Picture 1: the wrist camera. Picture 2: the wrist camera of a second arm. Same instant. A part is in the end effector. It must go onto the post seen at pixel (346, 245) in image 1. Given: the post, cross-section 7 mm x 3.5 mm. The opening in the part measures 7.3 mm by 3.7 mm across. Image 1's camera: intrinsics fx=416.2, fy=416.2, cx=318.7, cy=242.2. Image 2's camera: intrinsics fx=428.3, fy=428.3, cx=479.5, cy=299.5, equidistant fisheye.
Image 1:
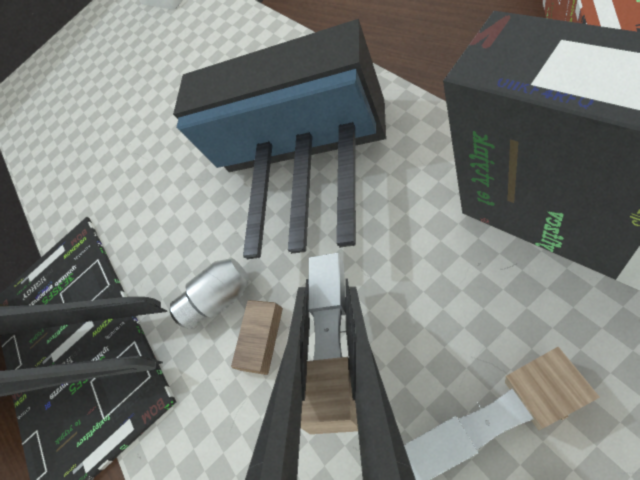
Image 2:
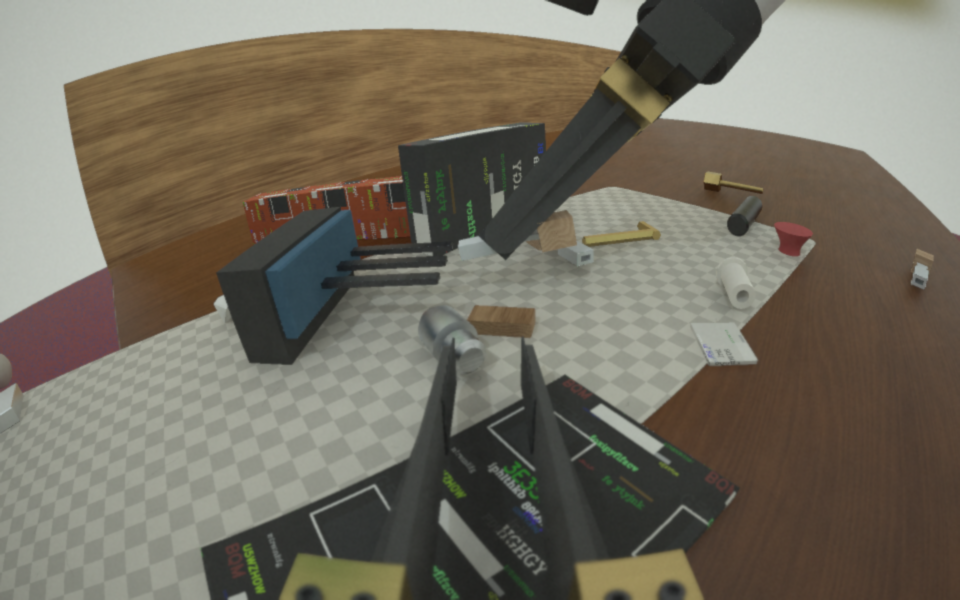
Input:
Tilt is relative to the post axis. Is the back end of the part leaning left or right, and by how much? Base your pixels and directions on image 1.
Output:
Right, 2.3°
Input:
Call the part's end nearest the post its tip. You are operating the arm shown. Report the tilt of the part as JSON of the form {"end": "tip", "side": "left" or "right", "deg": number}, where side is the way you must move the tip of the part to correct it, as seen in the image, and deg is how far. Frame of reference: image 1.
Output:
{"end": "tip", "side": "right", "deg": 2.3}
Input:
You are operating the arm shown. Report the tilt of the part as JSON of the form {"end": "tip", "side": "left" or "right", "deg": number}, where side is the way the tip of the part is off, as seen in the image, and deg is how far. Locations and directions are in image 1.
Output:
{"end": "tip", "side": "left", "deg": 2.3}
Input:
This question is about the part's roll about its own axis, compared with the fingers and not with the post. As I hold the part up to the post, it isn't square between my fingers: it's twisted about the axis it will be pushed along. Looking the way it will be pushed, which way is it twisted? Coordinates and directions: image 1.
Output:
Counterclockwise
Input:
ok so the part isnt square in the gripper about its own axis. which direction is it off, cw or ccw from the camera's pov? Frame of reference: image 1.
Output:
ccw
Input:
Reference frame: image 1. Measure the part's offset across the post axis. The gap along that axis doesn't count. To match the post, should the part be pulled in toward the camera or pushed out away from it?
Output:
Pulled in
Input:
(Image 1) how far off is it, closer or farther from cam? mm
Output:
farther, 2.5 mm
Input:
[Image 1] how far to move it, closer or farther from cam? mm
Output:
closer, 2.5 mm
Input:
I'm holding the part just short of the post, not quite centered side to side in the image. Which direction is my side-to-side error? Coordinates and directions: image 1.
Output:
Leftward.
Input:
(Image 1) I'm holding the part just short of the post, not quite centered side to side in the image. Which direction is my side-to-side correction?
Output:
Rightward.
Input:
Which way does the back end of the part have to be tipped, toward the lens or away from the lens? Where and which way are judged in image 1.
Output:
Away from the lens
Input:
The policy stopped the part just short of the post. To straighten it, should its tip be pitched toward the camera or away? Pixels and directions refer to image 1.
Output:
Its tip should be pitched toward the camera.
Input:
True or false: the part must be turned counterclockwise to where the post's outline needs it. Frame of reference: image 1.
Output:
True
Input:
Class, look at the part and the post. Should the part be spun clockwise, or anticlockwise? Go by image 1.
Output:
anticlockwise
